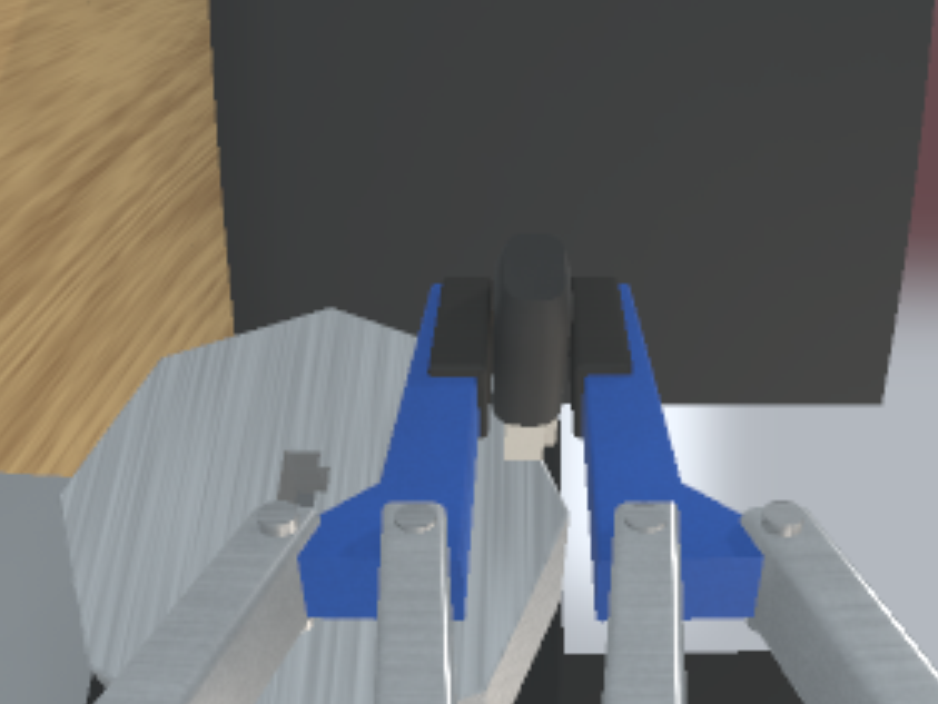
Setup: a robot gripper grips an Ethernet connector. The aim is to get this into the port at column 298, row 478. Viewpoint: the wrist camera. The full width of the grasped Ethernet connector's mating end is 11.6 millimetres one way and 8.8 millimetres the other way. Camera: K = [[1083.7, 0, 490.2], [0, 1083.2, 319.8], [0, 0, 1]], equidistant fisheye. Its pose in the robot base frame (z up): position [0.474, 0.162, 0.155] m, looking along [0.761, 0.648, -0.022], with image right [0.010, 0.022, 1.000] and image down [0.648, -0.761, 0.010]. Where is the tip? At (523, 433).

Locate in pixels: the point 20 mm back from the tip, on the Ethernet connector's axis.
(527, 367)
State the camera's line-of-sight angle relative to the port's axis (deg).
33.5
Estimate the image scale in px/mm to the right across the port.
5.4
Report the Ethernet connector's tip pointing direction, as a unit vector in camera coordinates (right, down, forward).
[-0.01, 0.61, 0.79]
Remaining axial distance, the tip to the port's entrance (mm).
10.2 mm
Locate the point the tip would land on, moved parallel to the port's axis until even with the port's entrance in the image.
(522, 464)
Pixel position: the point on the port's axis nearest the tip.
(289, 447)
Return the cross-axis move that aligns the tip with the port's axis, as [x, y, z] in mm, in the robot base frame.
[0.0, -4.1, -41.0]
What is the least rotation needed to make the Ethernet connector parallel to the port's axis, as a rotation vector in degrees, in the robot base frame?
[0, -1, -2]
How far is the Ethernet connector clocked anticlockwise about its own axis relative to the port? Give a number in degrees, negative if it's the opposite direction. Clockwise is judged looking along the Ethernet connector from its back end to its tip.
0.0
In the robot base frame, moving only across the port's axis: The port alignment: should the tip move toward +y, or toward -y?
-y
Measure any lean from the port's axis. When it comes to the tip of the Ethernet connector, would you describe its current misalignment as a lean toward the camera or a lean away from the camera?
Away
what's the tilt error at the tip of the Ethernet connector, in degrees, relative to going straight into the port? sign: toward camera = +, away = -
-2.6°
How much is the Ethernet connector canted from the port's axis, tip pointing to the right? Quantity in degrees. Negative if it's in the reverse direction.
-0.9
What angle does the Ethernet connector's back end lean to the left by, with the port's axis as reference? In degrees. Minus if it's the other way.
-0.9
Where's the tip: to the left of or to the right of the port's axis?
right
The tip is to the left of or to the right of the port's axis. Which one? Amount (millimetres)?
41.1 mm right
